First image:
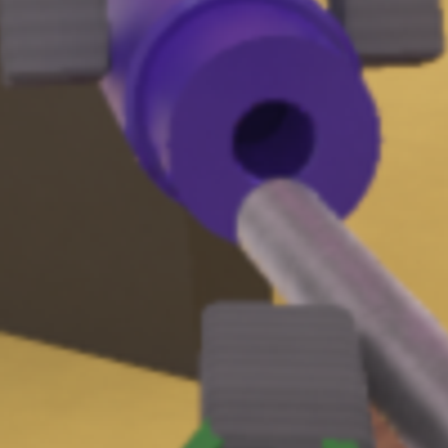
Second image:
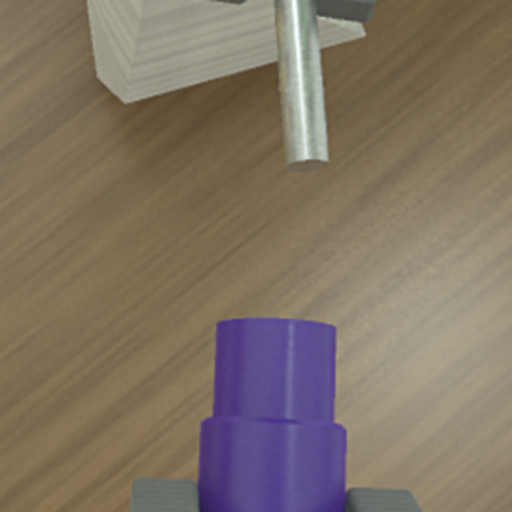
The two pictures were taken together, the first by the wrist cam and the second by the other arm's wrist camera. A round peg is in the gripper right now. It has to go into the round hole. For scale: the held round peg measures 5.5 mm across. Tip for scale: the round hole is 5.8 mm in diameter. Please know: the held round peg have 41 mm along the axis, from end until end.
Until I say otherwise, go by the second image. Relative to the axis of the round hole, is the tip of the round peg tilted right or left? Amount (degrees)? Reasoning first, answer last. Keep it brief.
Tip at x=307, y=166
20 mm back along its center line: x=296, y=22
If it were straight, that would be at x=311, y=19
The difference has a component of 15.0 px left
At about 7.69 px/mm, that's 15.0 / 7.69 = 2.0 mm
Its tail end leans asin(2.0 / 20) = 6° that way, so its tip points right
So: right, 6°
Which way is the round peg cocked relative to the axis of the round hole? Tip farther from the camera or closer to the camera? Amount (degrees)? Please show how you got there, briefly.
Tip at x=307, y=166
20 mm back along its center line: x=296, y=22
If it were straight, that would be at x=311, y=19
The difference has a component of 1.7 px farther from the camera
At about 3.03 px/mm, that's 1.7 / 3.03 = 0.6 mm
Its tail end leans asin(0.6 / 20) = 2° that way, so its tip points closer to the camera
So: closer, 2°
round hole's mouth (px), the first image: x=274, y=142
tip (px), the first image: x=280, y=223
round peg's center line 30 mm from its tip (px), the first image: x=443, y=406
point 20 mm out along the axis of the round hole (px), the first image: x=331, y=221
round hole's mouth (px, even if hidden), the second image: x=275, y=326
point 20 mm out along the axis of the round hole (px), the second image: x=280, y=173
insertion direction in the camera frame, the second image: [-0.06, 0.99, -0.16]
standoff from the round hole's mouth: 21.0 mm
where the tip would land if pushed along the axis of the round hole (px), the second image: x=302, y=327
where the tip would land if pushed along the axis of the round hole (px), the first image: x=226, y=139
